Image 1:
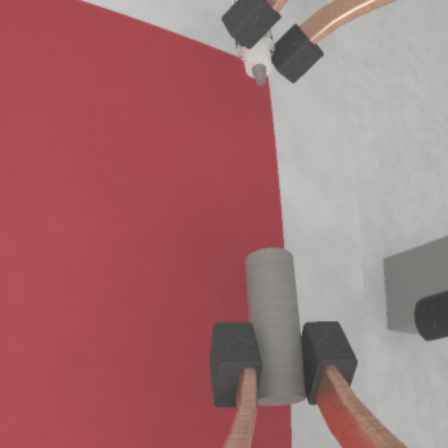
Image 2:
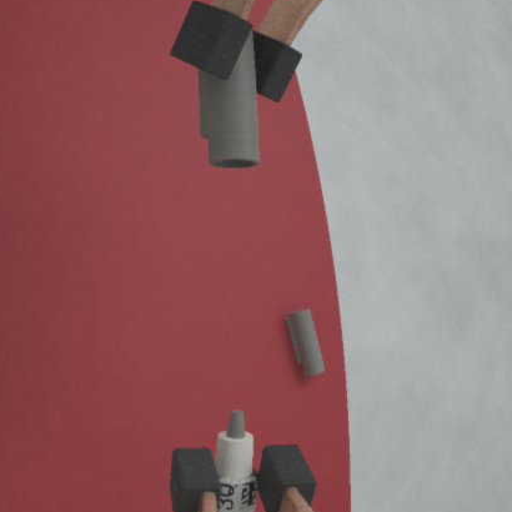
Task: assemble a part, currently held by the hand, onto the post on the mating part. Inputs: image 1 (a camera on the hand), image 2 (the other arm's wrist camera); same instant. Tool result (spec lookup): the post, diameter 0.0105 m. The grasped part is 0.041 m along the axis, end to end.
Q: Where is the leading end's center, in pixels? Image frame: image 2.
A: (233,164)
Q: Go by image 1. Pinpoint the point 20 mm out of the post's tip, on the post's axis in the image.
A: (267,125)
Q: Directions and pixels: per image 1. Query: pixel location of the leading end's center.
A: (269,258)
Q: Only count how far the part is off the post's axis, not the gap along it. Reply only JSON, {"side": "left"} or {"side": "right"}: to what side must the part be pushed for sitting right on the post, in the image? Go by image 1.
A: {"side": "right"}
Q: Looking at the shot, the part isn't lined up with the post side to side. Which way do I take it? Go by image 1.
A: Right
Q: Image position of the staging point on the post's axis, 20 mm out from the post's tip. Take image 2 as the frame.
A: (240,336)
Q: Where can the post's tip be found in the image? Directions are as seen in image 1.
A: (261,82)
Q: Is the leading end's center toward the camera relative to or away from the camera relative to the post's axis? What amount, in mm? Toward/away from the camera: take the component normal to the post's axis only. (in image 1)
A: 4.1 mm away
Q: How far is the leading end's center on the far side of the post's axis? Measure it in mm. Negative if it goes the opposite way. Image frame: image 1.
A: +4.1
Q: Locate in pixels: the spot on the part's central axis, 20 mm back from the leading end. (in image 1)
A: (274,325)
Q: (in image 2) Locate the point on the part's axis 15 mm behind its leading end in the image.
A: (232,111)
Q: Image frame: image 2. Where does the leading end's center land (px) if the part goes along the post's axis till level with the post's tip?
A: (229,405)
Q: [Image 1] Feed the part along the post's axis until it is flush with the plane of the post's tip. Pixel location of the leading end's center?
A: (250,92)
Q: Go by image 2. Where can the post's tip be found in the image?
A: (237,411)
